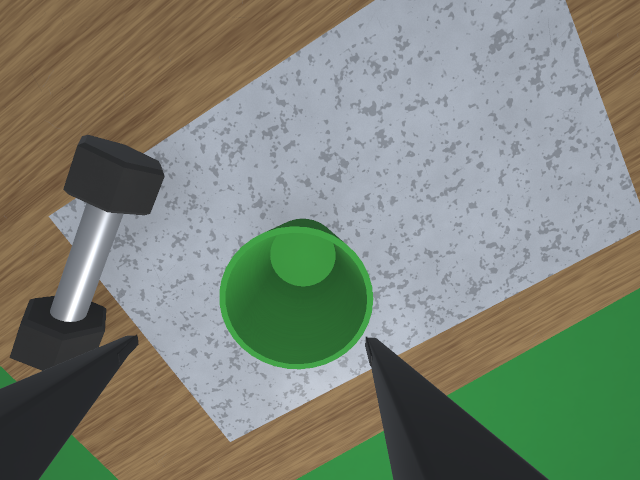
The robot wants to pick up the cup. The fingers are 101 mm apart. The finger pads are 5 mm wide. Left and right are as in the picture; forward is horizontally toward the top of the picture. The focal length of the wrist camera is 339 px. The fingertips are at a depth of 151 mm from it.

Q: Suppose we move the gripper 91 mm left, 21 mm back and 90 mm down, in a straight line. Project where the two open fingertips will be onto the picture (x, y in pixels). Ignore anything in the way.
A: (78, 300) and (220, 301)

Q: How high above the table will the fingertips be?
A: 48 mm

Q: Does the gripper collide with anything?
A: Yes
